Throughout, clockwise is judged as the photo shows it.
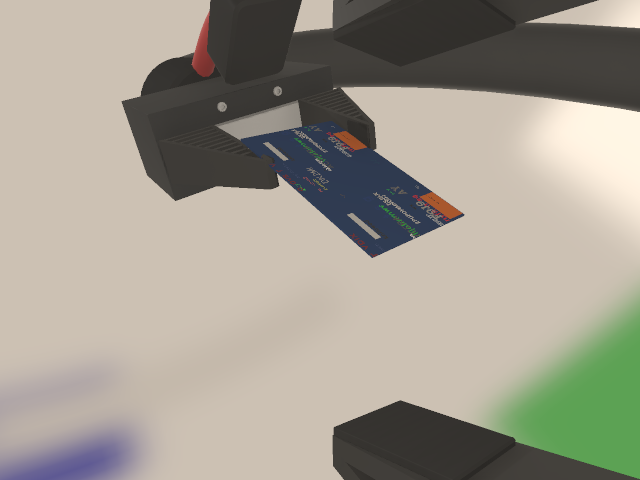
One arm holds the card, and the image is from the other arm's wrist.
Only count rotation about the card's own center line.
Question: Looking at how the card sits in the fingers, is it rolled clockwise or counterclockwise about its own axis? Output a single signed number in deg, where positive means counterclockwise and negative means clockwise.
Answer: -10
